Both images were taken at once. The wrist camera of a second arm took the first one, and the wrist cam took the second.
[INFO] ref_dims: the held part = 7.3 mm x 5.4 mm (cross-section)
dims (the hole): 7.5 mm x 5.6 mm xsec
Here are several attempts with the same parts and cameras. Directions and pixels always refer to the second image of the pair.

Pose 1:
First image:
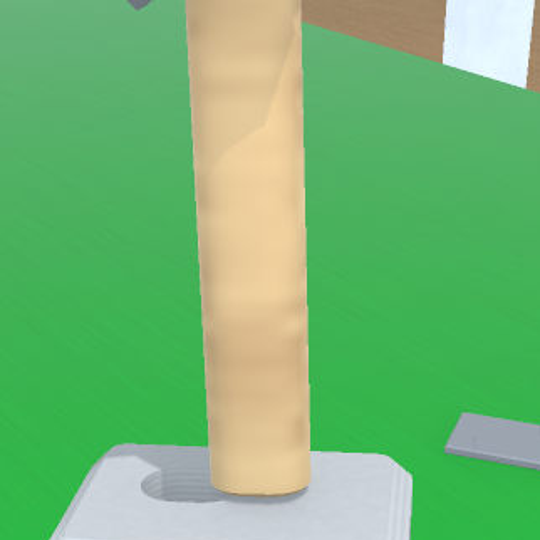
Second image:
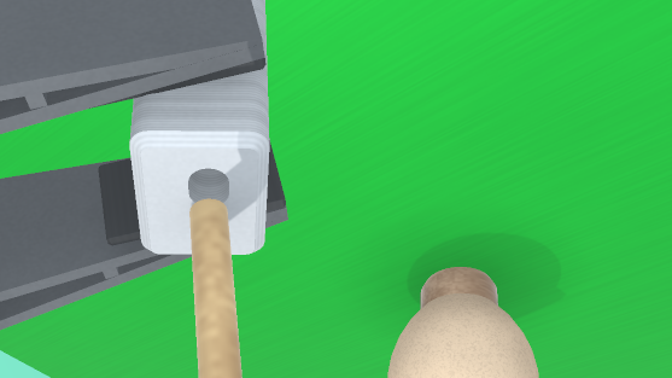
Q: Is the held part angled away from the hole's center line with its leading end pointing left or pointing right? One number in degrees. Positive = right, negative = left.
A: -3.9
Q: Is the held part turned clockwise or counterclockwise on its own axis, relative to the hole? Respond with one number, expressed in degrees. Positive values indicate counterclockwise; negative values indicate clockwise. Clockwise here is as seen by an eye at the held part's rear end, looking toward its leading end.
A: 0.0

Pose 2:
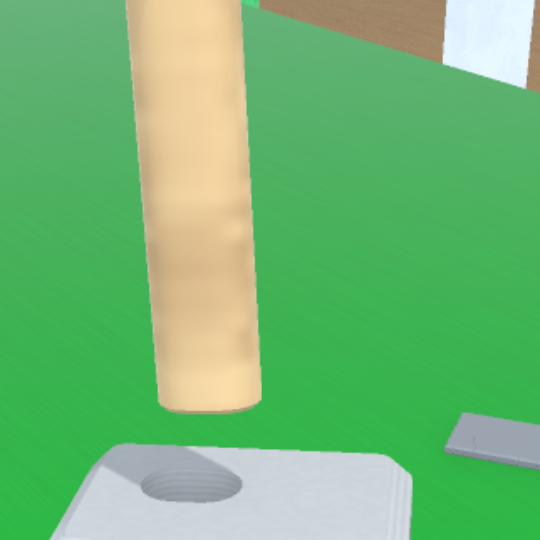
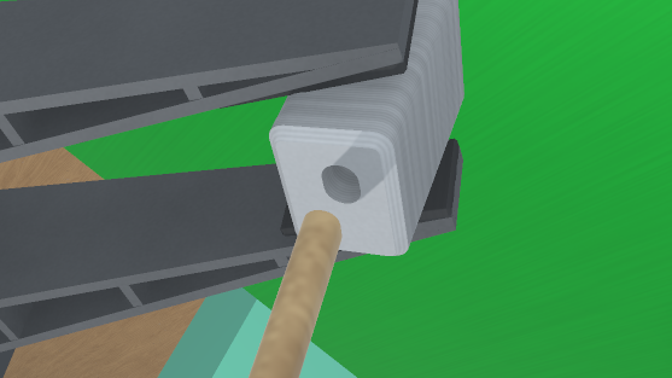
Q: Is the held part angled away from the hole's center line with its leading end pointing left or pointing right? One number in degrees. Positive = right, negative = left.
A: -4.0
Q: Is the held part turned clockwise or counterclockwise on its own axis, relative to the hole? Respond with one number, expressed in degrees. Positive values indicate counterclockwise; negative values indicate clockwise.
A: -2.7

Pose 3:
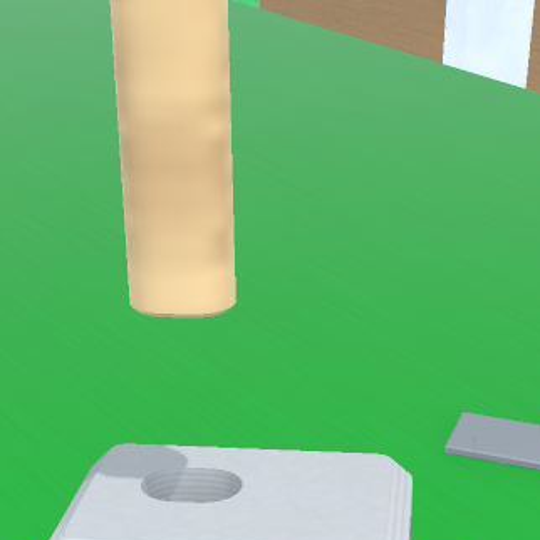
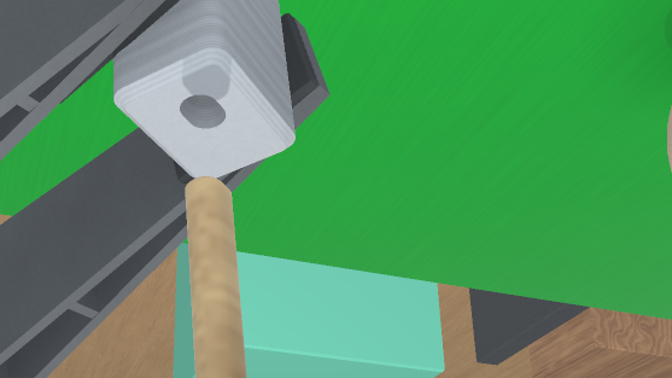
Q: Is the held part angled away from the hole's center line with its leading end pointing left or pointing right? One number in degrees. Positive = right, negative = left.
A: 0.0
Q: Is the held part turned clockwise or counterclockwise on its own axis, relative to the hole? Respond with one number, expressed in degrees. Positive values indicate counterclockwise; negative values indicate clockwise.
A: 0.0
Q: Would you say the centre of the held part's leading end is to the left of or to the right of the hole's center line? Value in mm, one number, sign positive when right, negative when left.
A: 0.0

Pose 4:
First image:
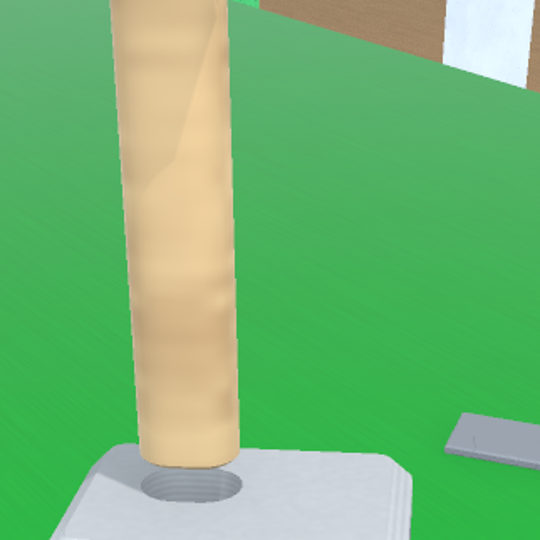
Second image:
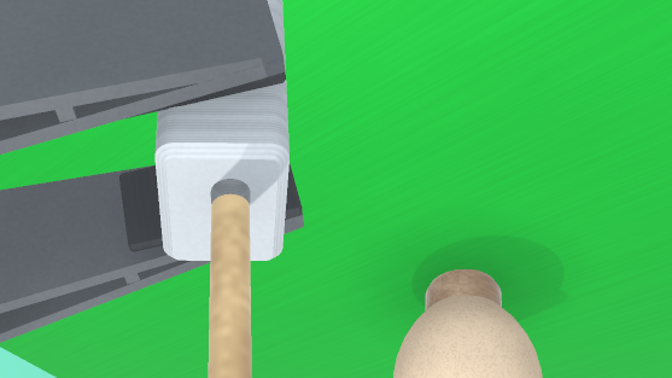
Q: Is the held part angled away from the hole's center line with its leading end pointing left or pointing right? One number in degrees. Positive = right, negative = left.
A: 0.0
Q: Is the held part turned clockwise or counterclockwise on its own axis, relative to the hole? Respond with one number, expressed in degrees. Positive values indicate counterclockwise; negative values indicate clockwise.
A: 0.0
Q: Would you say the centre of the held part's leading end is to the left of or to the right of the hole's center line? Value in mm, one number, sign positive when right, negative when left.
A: 0.0

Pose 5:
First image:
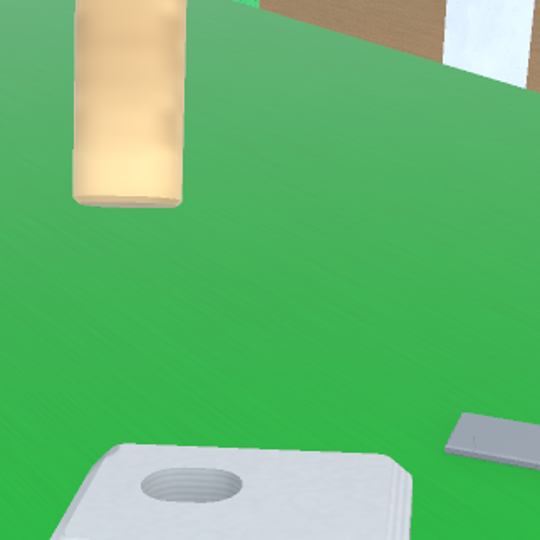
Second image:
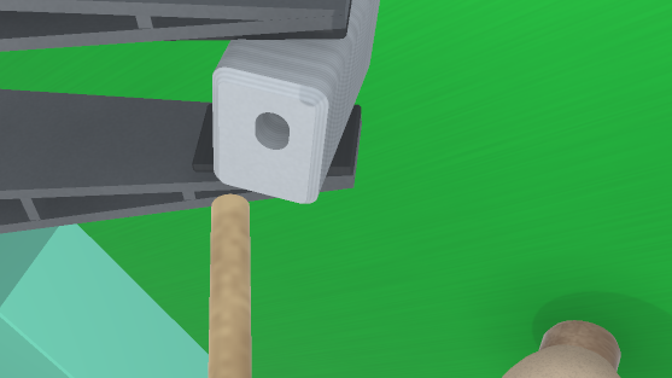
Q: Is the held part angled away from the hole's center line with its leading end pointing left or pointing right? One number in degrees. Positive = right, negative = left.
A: -18.3
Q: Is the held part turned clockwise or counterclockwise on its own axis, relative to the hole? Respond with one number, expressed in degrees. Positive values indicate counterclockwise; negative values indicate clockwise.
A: 0.0

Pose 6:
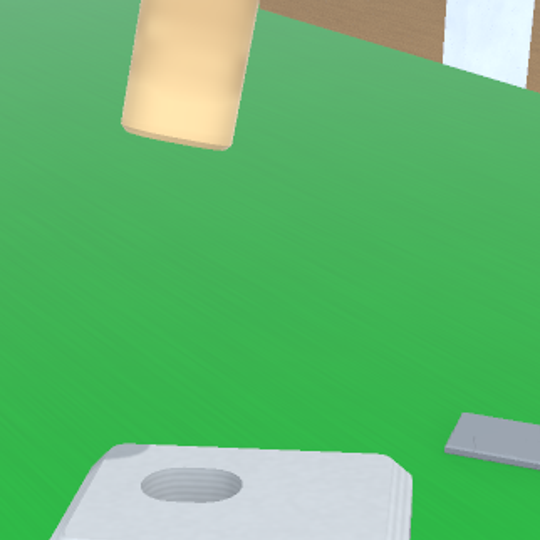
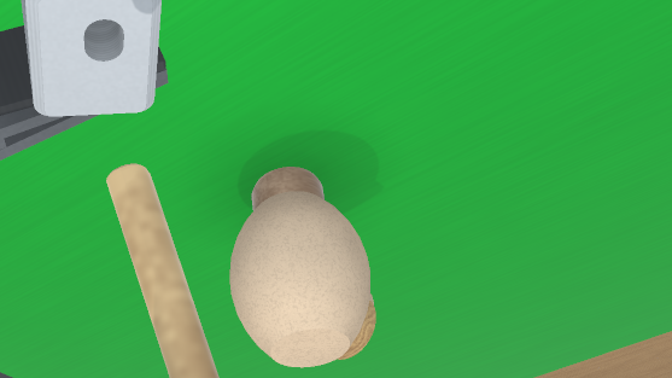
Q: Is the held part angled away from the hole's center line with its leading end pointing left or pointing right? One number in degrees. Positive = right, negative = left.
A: -7.5
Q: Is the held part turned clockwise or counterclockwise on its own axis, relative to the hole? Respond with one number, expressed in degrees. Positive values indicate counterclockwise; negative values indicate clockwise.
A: 22.6
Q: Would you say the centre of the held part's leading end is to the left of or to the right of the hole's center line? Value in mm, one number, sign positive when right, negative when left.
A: 0.0
